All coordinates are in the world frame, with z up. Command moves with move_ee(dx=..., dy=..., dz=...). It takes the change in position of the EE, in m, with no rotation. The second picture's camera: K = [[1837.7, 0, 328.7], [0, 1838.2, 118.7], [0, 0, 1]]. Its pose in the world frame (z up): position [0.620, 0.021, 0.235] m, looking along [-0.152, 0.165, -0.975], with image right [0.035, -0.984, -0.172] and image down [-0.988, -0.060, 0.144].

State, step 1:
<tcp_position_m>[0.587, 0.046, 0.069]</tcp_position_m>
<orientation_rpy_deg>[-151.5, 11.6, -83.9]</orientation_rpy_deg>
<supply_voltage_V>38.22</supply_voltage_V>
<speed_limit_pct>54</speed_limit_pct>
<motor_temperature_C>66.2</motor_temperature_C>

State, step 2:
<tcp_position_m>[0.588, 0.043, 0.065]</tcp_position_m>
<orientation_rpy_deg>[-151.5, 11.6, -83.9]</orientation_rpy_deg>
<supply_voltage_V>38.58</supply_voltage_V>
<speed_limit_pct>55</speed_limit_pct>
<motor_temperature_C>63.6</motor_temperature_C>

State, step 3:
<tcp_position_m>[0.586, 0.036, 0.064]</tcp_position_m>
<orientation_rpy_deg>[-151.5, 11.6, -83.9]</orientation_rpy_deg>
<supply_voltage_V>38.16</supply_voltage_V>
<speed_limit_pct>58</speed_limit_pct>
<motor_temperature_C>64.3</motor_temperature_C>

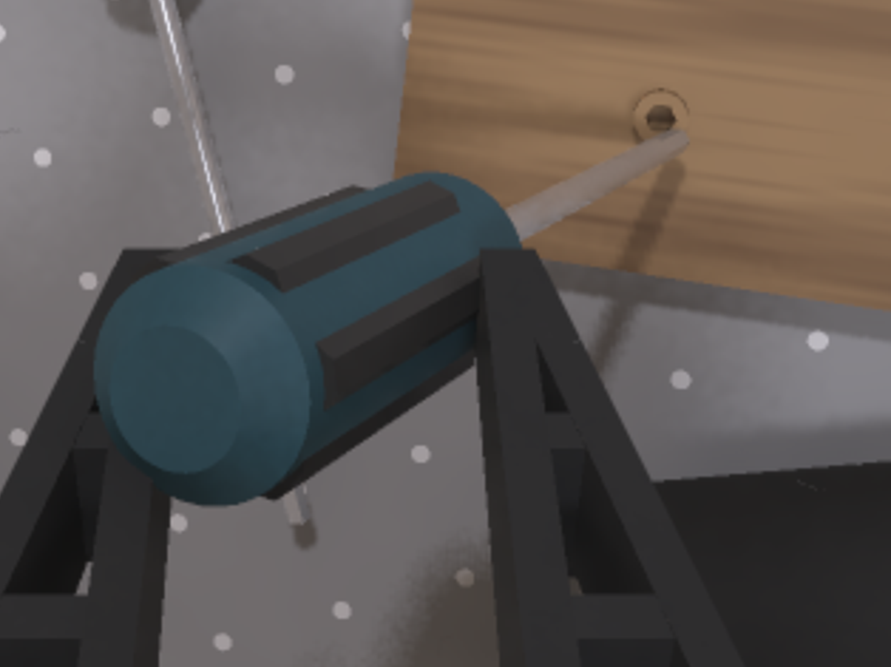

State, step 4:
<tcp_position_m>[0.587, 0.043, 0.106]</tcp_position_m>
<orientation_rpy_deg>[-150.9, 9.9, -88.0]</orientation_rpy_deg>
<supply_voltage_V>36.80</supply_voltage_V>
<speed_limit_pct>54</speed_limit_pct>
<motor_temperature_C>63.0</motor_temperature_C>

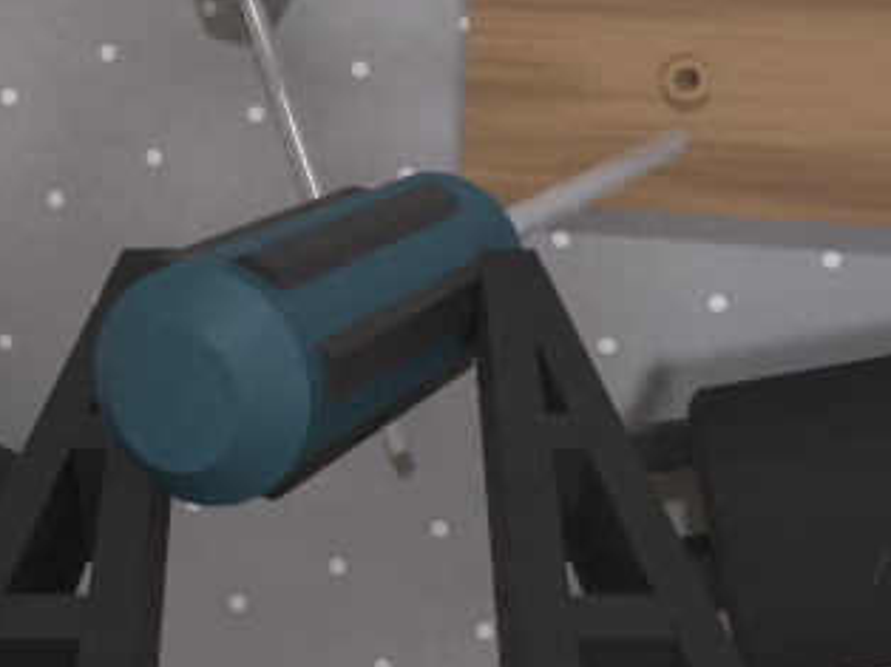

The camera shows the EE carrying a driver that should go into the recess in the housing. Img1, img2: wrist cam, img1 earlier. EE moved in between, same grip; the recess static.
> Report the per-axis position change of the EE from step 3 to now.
[0.001, 0.007, 0.042]
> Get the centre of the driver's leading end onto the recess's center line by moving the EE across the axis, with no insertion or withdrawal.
move_ee(dx=0.002, dy=-0.002, dz=0.000)
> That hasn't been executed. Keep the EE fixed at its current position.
move_ee(dx=0.000, dy=0.000, dz=0.000)
